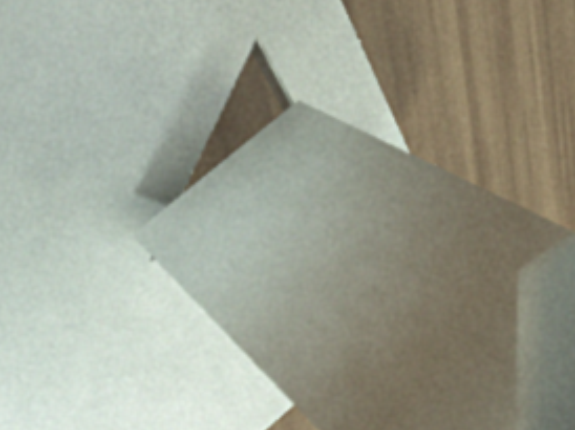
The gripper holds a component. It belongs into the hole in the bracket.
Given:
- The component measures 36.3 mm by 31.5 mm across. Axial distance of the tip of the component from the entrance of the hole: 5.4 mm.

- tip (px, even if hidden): (246, 207)
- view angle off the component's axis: 33 deg
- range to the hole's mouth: 15.2 cm
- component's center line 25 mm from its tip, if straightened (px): (318, 237)
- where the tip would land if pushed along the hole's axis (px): (233, 201)
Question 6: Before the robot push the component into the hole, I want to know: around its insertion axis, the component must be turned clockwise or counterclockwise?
Counterclockwise
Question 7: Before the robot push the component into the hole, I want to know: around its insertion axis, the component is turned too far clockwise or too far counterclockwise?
Too far clockwise
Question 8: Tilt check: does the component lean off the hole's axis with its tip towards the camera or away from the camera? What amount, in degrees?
4 deg towards
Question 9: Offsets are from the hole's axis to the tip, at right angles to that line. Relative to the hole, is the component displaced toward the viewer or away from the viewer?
Toward the viewer
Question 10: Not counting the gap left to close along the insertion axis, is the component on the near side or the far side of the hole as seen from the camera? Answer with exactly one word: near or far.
near
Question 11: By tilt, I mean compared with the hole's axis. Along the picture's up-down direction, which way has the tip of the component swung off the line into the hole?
Upward
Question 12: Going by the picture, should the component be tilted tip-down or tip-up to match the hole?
tip-down
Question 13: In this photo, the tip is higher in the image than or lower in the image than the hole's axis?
lower
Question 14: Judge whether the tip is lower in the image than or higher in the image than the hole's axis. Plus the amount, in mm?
6.0 mm lower
